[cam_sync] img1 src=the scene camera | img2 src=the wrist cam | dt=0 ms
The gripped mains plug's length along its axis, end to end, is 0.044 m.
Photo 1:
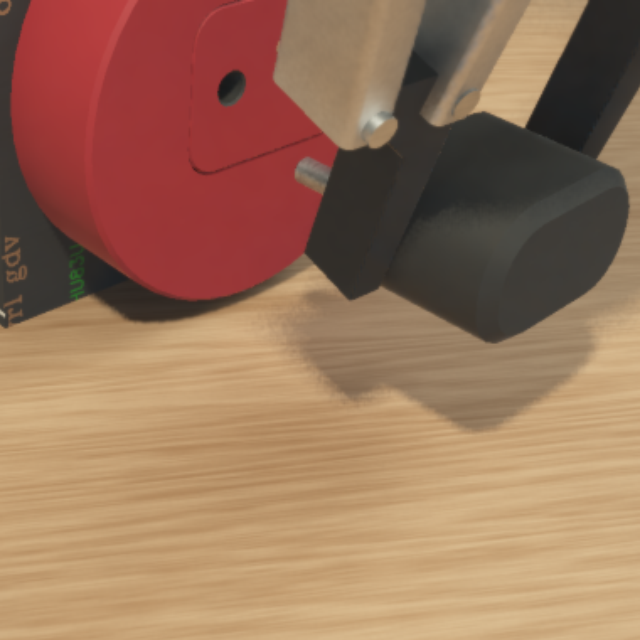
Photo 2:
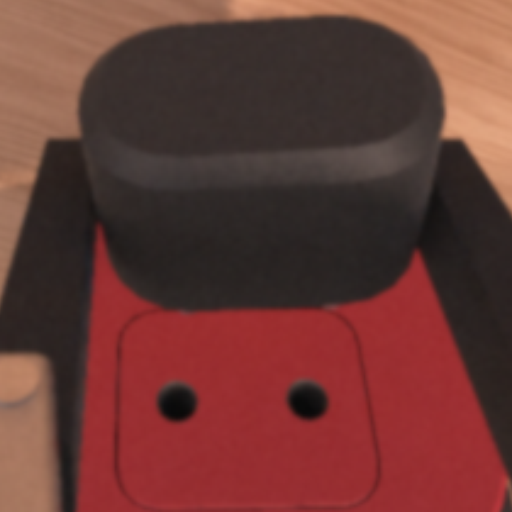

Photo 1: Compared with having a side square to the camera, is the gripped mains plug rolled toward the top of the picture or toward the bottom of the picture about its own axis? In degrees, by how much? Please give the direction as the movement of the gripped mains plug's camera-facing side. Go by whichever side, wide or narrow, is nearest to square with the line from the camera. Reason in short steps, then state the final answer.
Across its tip, its midline runs from (340, 163) to (342, 140)
Square to the camera, that would run from (335, 163) to (346, 140)
So it's rolled about 32° toward the bottom of the picture
=> Down, 32°

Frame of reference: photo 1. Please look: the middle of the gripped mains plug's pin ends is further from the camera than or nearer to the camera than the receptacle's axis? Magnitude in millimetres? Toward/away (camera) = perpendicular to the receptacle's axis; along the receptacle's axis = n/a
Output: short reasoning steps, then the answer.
Photo 1: tip at (341, 152), receptacle at (273, 75)
Photo 2: tip at (258, 299), receptacle at (242, 400)
Let g be the gap along the axis, d the offset away from photo 1's camera, and s the offset downward in photo 1
s ≈ 6.0 mm
In photo 1 it looks 15.2 mm out along the axis: 0.76 g + 0.65 d - 0.01 s = 15.2
In photo 2 it looks 1.0 mm across the axis (right is positive): -0.92 d + 0.39 s = 1.0
Solving: g = 18.8 mm, d = 1.5 mm
=> Further, 1.5 mm

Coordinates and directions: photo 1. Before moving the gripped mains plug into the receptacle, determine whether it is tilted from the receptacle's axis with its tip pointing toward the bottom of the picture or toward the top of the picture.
Down

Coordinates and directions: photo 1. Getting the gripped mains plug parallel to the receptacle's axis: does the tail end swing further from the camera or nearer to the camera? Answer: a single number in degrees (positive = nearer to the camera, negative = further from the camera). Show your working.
If it were straight, the gripped mains plug would be seen about 53° from end-on
It's seen about 56° from end-on
Its tail end leans 56 - 53 = 3° further from the camera, so its tip points nearer to the camera
=> +3

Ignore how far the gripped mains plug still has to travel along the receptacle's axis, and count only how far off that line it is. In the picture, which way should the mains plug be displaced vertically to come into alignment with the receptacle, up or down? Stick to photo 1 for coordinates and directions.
Up
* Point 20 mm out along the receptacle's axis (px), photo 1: (359, 119)
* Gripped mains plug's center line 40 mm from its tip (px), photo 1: (541, 248)
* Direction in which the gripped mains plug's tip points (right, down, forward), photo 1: [-0.74, -0.45, 0.49]
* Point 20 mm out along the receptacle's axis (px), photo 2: (248, 334)
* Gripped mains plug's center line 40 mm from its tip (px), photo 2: (257, 109)
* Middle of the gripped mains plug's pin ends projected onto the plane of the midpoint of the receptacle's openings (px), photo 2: (252, 361)
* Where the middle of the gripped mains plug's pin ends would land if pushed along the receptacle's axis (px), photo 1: (262, 110)
